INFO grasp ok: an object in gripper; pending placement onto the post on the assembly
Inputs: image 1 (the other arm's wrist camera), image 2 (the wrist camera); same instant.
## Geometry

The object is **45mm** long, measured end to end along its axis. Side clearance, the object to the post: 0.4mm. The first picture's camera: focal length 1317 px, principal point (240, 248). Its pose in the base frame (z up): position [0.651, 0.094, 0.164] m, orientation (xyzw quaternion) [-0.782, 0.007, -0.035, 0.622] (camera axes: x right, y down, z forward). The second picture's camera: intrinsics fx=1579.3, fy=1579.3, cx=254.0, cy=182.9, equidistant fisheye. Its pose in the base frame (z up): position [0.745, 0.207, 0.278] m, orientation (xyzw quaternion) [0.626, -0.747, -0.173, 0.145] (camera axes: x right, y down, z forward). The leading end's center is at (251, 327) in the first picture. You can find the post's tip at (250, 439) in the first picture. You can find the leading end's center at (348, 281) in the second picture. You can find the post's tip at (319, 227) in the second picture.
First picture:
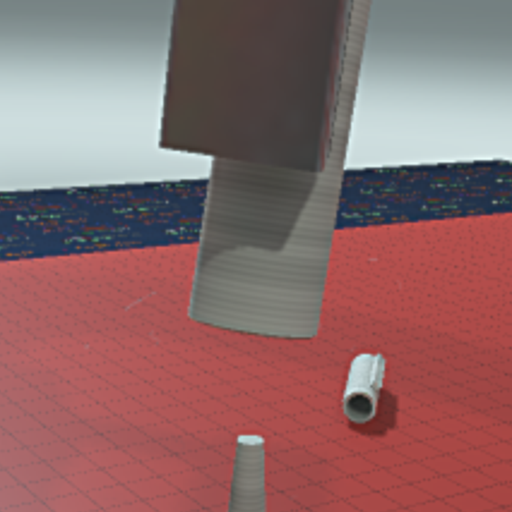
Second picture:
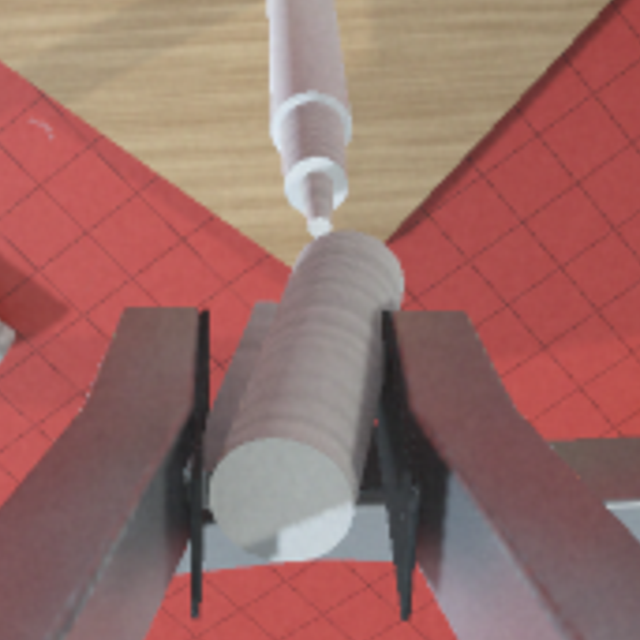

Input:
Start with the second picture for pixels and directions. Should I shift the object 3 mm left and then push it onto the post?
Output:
Not yet. Swing the object's rear end 9.6° right and 6.3° farther from the camera, pivoting on its leading end. Then make that move, and slide it straight on.
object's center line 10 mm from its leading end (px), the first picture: (268, 222)
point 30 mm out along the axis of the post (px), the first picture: (266, 135)
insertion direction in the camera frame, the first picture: [-0.05, 0.97, 0.22]
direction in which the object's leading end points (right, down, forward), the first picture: [-0.16, 0.99, 0.06]
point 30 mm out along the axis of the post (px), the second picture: (331, 369)
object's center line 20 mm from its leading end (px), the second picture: (322, 364)
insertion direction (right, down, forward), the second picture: [0.00, -0.44, 0.90]
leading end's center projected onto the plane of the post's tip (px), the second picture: (342, 228)
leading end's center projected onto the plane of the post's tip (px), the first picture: (245, 449)
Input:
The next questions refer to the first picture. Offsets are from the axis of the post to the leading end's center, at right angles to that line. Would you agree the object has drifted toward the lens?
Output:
Yes
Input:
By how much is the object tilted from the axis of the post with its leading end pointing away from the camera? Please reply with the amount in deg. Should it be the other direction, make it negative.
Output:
-9.7
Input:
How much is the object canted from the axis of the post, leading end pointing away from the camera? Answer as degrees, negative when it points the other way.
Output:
-9.7
